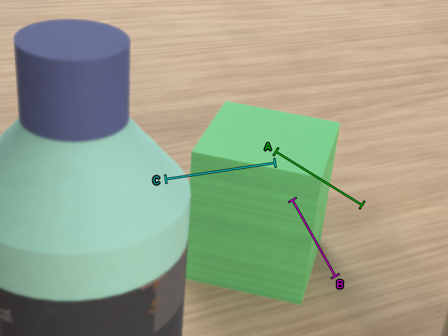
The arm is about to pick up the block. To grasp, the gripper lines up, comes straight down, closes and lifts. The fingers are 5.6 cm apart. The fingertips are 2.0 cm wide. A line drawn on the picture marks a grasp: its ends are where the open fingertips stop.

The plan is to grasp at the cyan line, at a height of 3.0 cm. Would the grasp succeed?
No
